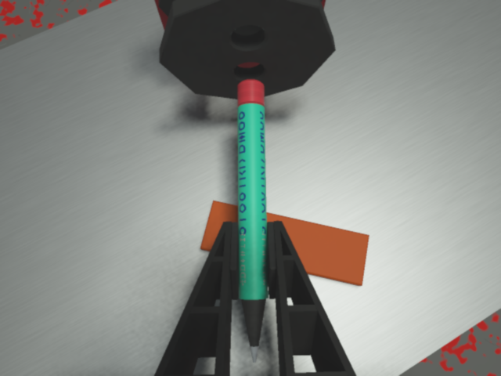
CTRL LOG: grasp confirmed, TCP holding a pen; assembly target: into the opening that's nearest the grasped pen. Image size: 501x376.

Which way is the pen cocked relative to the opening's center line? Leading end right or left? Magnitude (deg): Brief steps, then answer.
Leading end at [250, 84]
50 mm back along its center line: [252, 211]
If it were straight, that would be at [262, 207]
The difference has a component of 10.4 px left
At about 2.78 px/mm, that's 10.4 / 2.78 = 3.7 mm
Its rear end leans asin(3.7 / 50) = 4° that way, so its leading end points right
Answer: right, 4°

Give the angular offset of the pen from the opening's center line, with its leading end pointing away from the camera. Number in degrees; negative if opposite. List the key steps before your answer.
If it were straight, the pen would be seen about 58° from end-on
It's seen about 65° from end-on
Its rear end leans 65 - 58 = 7° away from the camera, so its leading end points toward the camera
Answer: -7

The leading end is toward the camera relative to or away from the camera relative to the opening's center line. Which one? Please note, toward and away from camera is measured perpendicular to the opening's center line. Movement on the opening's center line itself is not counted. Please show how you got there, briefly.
Leading end at [250, 84], opening at [249, 72]
Gap along the axis ≈ 3.9 mm
Pushed straight in, it lands at [249, 75]
Its miss has a component of 2.9 px away from the camera
Scale that way ≈ 1.44 px/mm
Offset = 2.9 / 1.44 = 2.0 mm
Answer: away

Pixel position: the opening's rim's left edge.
[234, 73]

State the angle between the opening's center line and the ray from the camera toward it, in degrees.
57°

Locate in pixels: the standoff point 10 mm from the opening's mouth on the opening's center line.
[251, 95]

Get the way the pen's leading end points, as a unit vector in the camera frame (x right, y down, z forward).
[-0.02, -0.98, 0.19]

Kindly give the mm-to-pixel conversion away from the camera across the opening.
1.5
